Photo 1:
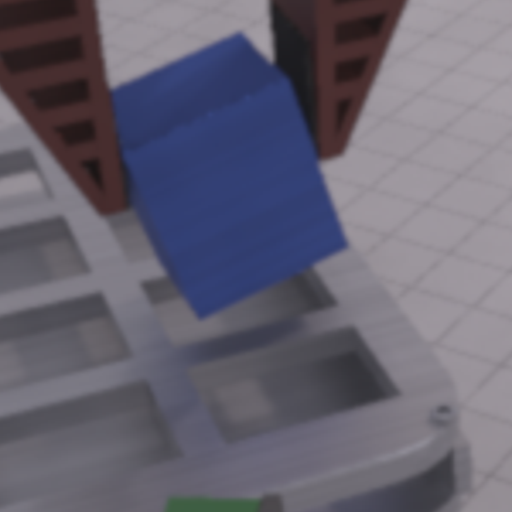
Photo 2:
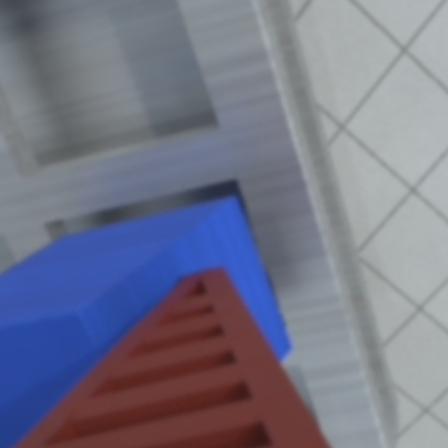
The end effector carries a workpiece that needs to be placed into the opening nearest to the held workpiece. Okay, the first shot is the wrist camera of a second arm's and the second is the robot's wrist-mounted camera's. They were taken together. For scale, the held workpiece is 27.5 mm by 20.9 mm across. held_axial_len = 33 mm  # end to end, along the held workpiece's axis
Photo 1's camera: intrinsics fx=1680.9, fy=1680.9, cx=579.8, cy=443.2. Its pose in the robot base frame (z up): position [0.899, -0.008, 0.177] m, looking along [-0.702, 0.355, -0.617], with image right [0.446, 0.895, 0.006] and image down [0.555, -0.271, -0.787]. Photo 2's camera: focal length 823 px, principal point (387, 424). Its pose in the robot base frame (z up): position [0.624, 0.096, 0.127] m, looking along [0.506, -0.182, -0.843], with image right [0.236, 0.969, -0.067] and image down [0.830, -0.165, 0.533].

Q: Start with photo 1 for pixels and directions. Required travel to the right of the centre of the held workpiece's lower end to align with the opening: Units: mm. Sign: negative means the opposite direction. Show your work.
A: Leading end at (253, 256), opening at (238, 293)
Gap along the axis ≈ 6.6 mm
Pushed straight in, it lands at (257, 289)
Its miss has a component of 19.9 px to the right
Scale that way ≈ 5.98 px/mm
Offset = 19.9 / 5.98 = 3.3 mm
Answer: -3.3
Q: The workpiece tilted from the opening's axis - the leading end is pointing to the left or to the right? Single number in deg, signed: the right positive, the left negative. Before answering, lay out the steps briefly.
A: Leading end at (253, 256)
30 mm back along its center line: (190, 104)
If it were straight, that would be at (231, 92)
The difference has a component of 43.0 px to the left
At about 6.51 px/mm, that's 43.0 / 6.51 = 6.6 mm
Its tail end leans asin(6.6 / 30) = 13° that way, so its leading end points to the right
Answer: +13
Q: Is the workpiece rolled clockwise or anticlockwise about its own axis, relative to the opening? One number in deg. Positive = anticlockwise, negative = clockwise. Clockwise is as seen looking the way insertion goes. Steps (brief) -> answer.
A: Across its leading end, its midline runs from (179, 292) to (326, 220)
Matched to the opening, that would run from (178, 290) to (327, 222)
So it's rolled about 3° anticlockwise
Answer: +3
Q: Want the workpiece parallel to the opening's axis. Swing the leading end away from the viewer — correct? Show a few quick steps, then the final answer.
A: If it were straight, the workpiece would be seen about 59° from end-on
It's seen about 58° from end-on
Its tail end leans 59 - 58 = 1° toward the viewer, so its leading end points away from the viewer
Answer: No
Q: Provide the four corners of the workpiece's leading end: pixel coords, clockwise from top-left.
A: (159, 264), (303, 195), (350, 247), (199, 322)
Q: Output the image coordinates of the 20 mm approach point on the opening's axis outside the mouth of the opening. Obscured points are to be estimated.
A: (223, 189)
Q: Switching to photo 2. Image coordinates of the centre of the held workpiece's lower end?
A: (177, 290)
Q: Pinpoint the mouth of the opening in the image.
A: (168, 276)
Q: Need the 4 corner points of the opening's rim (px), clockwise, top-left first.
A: (43, 223), (237, 178), (286, 326), (108, 362)
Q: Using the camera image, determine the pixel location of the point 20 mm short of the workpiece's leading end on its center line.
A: (92, 362)
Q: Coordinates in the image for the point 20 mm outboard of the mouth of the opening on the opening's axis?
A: (119, 339)
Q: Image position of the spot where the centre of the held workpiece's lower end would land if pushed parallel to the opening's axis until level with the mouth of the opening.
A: (190, 272)
